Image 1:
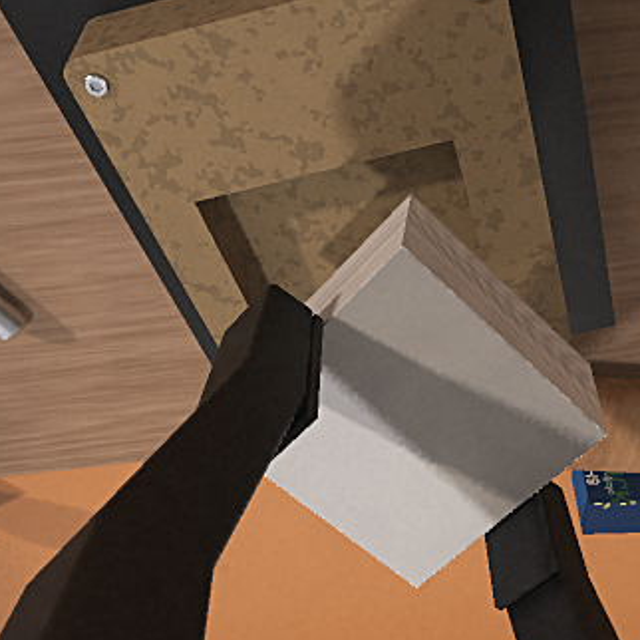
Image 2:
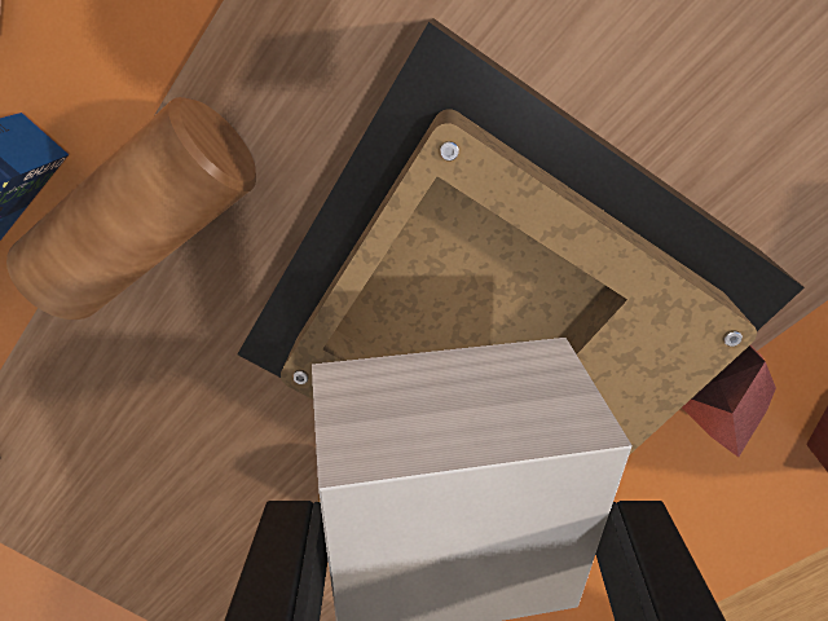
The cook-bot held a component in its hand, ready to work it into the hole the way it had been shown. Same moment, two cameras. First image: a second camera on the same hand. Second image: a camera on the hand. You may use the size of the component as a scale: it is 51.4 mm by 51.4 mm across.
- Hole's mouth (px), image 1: (362, 277)
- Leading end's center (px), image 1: (417, 364)
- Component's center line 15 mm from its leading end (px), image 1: (414, 398)
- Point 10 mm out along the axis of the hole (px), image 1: (362, 303)
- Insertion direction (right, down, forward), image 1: [-0.09, -0.73, 0.68]
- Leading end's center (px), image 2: (437, 437)
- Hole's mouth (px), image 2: (468, 325)
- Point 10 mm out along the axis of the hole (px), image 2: (469, 345)
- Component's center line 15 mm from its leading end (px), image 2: (453, 493)
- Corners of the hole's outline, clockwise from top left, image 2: (437, 176), (627, 299), (493, 444), (322, 349)
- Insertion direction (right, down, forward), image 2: [0.07, -0.47, 0.88]
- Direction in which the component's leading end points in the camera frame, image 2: [-0.17, -0.58, 0.80]
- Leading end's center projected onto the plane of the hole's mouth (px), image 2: (441, 356)
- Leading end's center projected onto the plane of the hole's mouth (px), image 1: (412, 267)

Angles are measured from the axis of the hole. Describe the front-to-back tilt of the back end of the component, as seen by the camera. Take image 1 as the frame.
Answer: Leaning toward the camera

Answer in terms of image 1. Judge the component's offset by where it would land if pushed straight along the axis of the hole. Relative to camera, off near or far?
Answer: Near

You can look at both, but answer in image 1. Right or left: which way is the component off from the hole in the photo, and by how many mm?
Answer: Right, 11.8 mm

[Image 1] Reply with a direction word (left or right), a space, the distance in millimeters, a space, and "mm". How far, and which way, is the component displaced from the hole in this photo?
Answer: right 11.8 mm

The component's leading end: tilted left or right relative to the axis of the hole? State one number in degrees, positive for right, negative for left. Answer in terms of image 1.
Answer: 5

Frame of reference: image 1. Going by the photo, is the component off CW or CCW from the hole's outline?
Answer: It's off 32° CCW.

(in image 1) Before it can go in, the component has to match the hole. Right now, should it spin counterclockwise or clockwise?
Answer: clockwise

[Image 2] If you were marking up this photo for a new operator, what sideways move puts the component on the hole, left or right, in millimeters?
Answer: Right, 7.1 mm

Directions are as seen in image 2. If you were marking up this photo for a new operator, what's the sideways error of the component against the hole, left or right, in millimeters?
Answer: Left, 7.1 mm

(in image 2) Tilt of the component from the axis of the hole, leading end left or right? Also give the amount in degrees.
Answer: 14° left

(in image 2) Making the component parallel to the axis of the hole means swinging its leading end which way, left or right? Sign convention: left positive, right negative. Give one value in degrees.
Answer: -14
